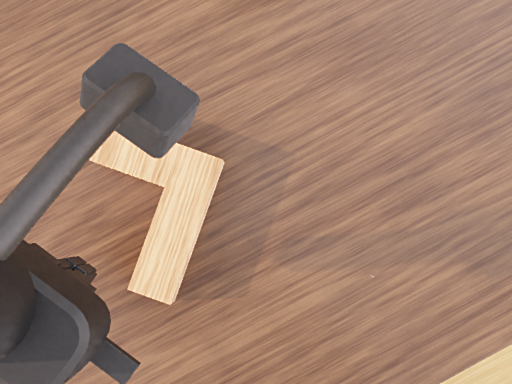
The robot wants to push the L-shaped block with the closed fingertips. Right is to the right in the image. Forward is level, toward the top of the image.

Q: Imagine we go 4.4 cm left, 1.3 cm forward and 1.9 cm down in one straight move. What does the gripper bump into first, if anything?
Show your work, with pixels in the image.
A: Path of the gripper's tip: [79, 273] to [16, 250]
Height above the table: 5.9 cm to 4.0 cm
Nothing is in the way.
Answer: Nothing
